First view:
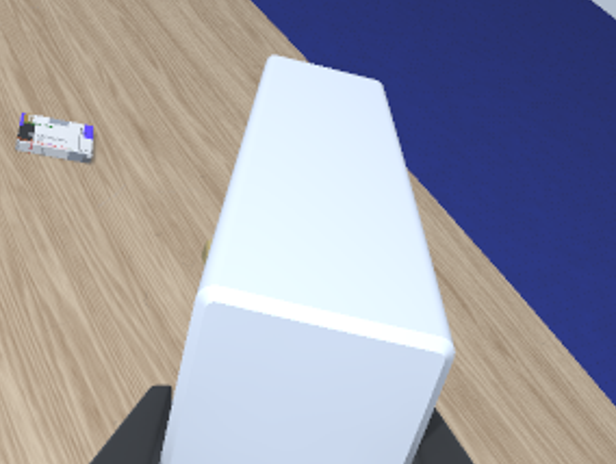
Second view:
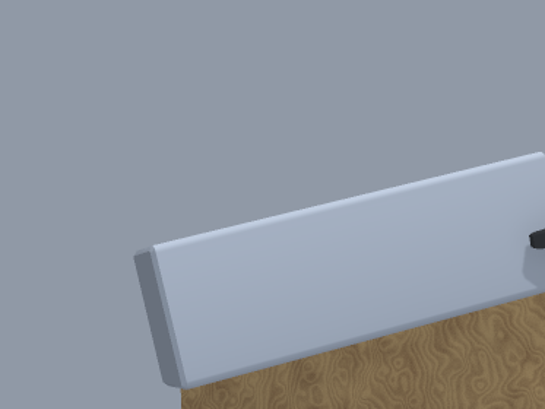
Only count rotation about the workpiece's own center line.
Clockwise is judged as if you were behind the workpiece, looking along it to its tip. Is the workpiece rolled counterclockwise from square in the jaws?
No
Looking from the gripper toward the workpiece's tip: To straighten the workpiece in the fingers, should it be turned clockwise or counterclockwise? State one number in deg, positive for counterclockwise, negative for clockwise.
12
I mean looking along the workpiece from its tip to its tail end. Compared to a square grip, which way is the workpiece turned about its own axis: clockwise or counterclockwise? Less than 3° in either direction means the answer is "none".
Counterclockwise
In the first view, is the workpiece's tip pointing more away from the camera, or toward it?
Away
